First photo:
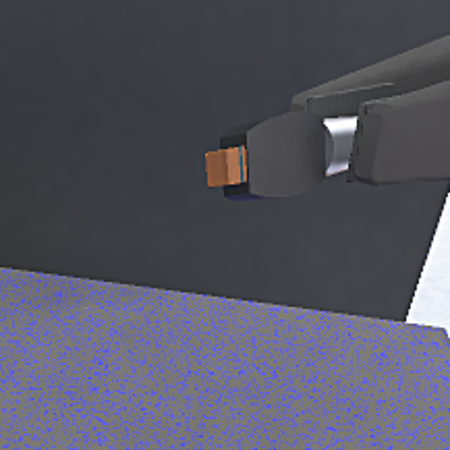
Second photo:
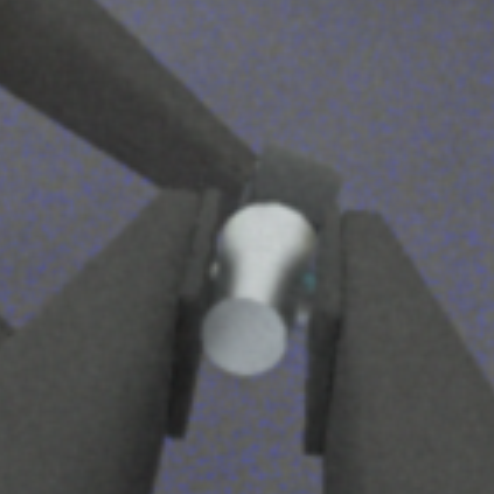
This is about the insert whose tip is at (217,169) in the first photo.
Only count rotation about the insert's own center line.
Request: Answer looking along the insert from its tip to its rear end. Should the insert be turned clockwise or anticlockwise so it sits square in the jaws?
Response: Clockwise
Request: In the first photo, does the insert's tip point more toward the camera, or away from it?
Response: Toward
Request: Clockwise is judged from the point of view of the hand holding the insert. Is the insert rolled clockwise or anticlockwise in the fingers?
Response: Clockwise
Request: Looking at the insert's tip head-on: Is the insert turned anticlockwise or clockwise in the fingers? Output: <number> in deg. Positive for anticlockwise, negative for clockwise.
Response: 15
